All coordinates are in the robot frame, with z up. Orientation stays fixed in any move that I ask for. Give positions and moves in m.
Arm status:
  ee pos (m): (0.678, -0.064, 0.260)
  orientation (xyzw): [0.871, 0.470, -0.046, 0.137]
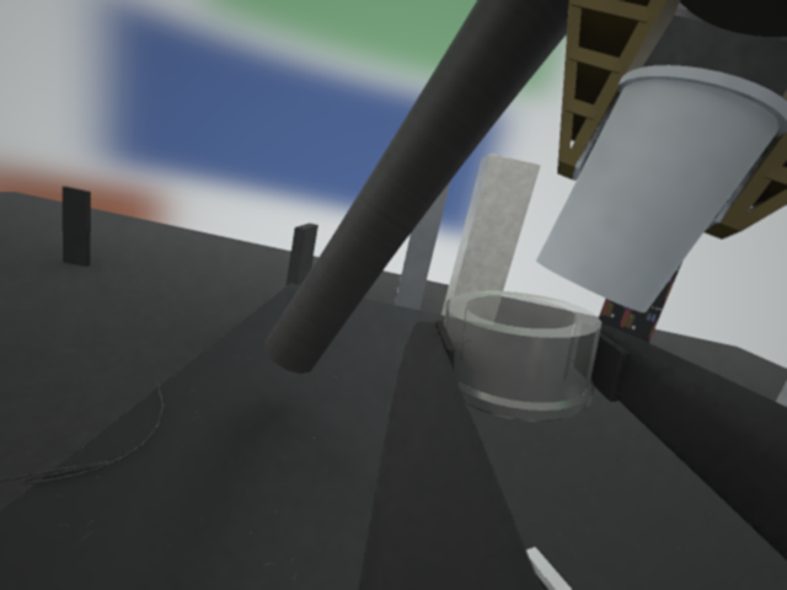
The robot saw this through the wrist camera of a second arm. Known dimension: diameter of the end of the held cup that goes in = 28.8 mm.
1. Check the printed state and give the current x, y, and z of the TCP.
(0.678, -0.064, 0.260)
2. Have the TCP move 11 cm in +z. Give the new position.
(0.678, -0.064, 0.370)
